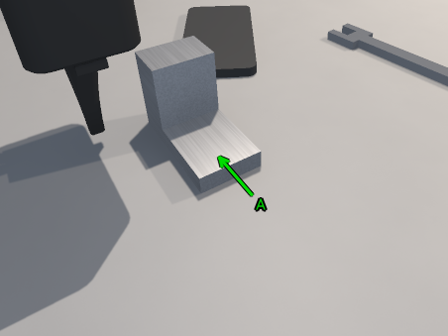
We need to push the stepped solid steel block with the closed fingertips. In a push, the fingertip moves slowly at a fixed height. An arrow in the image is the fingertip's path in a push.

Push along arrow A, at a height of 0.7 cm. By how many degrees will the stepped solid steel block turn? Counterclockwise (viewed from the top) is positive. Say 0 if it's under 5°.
0
